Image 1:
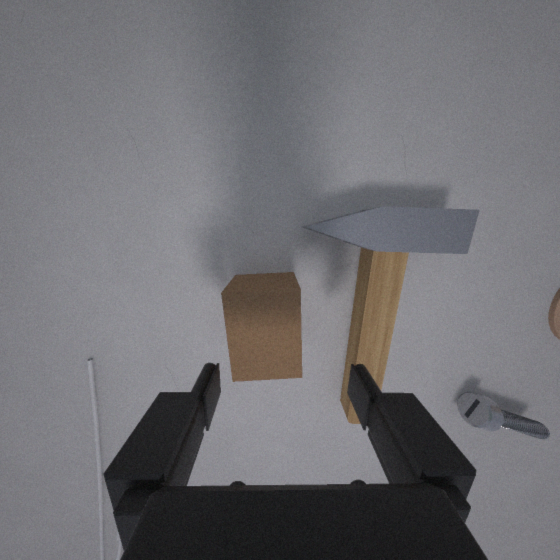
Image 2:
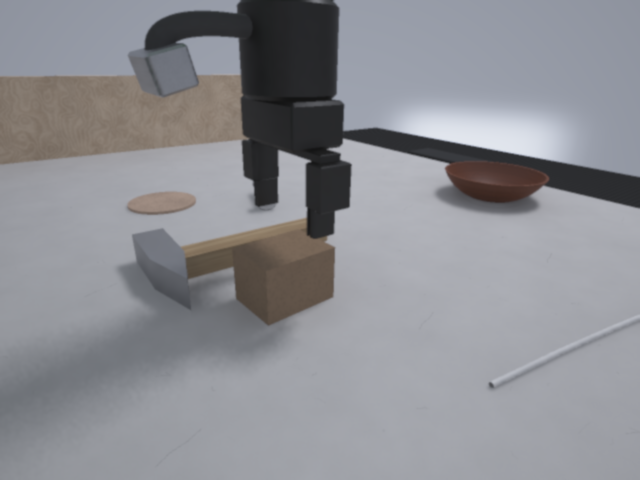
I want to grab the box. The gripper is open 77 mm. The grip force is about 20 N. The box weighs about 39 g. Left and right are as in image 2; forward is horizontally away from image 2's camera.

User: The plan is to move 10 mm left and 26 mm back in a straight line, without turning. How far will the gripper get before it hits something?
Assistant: All the way
